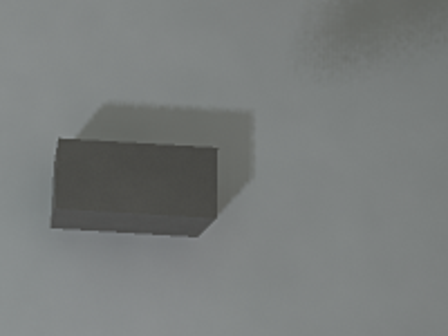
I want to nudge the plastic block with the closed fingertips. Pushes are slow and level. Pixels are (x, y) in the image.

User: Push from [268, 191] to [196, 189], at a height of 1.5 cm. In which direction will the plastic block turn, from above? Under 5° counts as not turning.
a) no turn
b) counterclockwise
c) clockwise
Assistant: a
